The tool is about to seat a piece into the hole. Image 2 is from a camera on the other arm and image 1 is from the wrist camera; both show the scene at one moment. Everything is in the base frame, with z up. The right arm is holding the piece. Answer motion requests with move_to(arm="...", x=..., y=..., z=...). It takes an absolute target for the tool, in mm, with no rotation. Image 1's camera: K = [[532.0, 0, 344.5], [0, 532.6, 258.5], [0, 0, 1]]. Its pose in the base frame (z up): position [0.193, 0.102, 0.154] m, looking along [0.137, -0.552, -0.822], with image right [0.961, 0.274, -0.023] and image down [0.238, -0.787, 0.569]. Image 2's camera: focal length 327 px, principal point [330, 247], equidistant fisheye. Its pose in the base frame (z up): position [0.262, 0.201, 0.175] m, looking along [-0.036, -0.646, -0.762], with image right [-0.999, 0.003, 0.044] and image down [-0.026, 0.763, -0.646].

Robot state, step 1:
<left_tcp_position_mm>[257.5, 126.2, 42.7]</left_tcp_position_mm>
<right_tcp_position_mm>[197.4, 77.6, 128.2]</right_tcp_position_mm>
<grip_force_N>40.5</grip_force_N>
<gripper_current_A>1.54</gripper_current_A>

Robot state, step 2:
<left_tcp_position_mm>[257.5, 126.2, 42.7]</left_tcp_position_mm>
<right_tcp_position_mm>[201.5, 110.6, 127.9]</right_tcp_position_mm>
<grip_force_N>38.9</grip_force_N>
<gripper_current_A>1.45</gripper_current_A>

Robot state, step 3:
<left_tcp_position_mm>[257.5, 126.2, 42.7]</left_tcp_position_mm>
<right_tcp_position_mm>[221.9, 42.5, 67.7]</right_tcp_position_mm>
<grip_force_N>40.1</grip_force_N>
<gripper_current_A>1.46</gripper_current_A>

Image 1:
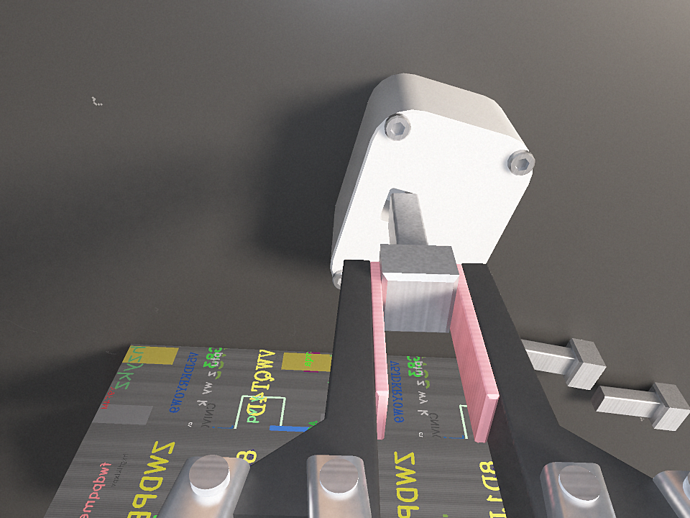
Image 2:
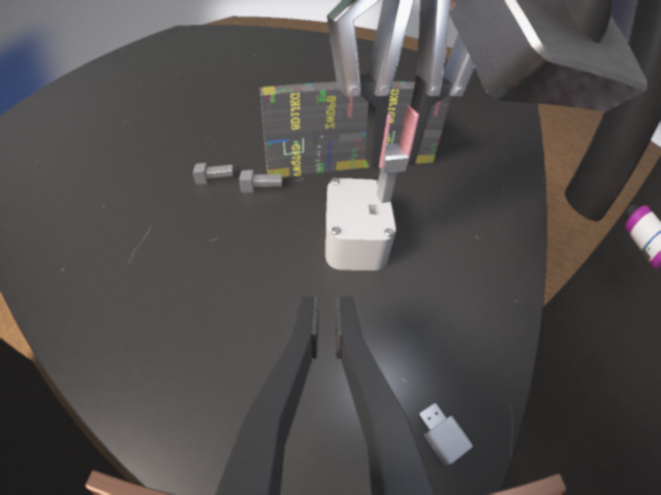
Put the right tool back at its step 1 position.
move_to(arm="right", x=197.4, y=77.6, z=128.2)
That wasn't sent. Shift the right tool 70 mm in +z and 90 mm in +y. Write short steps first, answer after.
Now at [221.9, 42.5, 67.7]
Move by [0.0, 90.0, 70.0]
x: 221.9 + 0.0 = 221.9
y: 42.5 + 90.0 = 132.5
z: 67.7 + 70.0 = 137.7
Answer: move_to(arm="right", x=221.9, y=132.5, z=137.7)
